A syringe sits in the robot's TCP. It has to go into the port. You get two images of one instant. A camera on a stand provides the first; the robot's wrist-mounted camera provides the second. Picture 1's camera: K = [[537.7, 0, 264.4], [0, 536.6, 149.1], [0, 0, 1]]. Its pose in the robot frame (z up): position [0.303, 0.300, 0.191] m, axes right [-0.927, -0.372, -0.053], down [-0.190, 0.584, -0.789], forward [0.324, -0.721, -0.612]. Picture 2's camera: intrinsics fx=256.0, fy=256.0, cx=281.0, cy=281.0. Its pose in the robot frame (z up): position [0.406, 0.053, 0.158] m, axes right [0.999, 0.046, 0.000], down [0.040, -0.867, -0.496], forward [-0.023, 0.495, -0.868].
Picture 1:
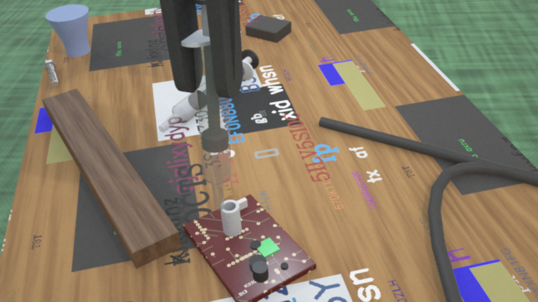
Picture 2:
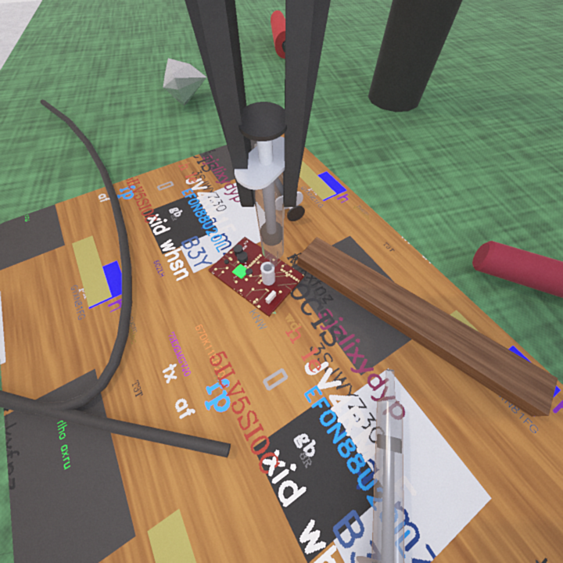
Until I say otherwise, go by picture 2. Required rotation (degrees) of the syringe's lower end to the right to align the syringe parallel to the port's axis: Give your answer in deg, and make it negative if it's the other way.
-1
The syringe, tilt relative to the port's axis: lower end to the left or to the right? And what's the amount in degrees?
1° right
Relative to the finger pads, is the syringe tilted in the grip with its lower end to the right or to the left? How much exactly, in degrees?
0°
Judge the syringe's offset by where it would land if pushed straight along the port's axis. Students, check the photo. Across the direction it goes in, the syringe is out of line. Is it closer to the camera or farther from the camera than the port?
Farther
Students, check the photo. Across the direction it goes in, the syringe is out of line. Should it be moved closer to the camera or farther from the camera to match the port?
Closer
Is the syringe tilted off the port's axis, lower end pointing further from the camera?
Yes
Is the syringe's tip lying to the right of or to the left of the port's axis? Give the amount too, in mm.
4 mm right
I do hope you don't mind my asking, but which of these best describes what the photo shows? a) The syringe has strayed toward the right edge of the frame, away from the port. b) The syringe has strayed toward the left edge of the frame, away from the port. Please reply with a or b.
a
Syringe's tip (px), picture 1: x=219, y=207
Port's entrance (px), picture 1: x=229, y=206
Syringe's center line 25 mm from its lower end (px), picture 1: x=216, y=161
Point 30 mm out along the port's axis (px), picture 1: x=223, y=155
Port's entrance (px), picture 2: x=267, y=267
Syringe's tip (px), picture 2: x=274, y=263
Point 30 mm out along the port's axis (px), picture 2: x=264, y=237
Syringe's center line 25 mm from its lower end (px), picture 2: x=272, y=244
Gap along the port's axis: 0 mm
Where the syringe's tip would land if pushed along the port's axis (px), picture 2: x=274, y=264
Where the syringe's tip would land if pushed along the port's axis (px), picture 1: x=219, y=208
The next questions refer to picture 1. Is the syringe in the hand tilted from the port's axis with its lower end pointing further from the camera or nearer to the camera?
Nearer
